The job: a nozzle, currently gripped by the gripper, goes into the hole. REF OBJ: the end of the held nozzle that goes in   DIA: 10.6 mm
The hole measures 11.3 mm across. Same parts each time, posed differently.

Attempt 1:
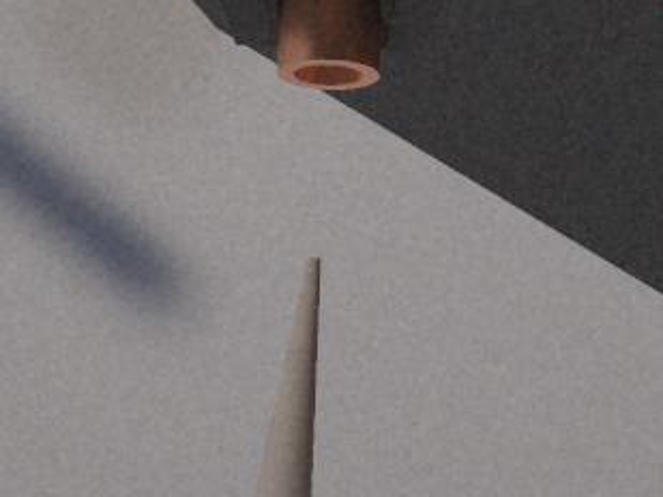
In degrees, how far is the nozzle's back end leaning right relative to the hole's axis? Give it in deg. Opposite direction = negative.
-6

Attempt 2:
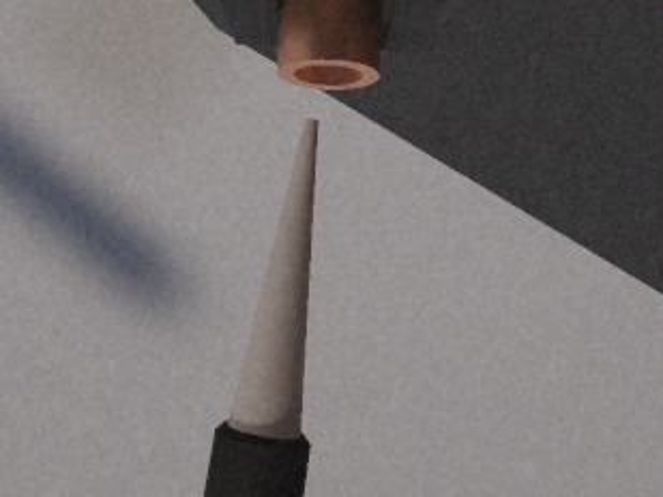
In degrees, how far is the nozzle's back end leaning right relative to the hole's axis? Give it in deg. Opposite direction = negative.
-7
